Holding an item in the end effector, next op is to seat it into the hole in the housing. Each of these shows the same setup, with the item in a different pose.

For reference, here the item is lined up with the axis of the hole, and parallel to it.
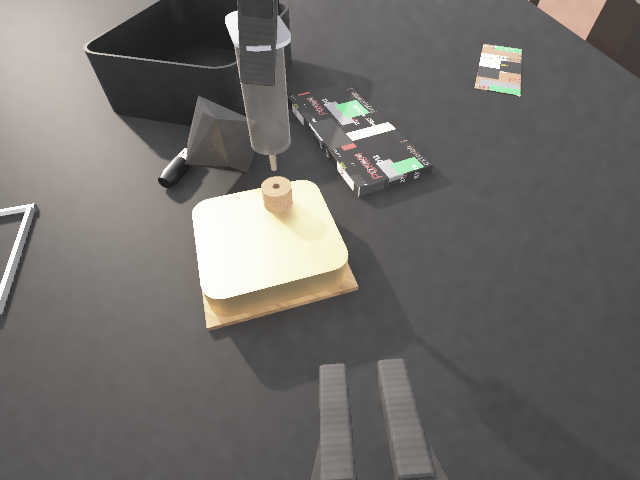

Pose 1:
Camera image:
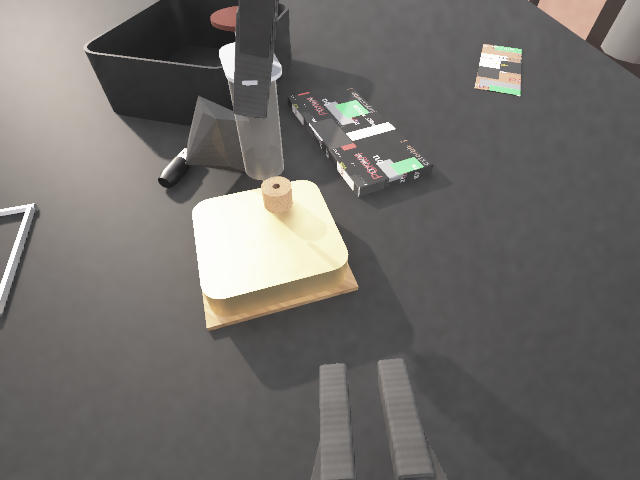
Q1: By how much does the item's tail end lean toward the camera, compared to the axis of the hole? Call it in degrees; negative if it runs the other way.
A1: -1.6
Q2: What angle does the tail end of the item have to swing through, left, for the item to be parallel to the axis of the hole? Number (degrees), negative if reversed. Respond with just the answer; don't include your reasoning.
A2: 0.2
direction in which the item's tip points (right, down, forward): [0.00, 0.67, 0.75]

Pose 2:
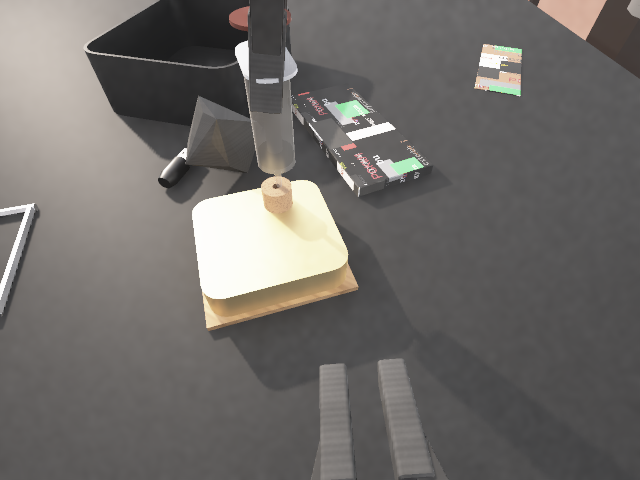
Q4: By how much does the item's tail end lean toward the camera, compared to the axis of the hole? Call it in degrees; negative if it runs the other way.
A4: -0.2
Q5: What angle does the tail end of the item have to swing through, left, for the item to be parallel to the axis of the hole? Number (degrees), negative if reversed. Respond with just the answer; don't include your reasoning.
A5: 0.0
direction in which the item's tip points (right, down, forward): [0.00, 0.65, 0.76]
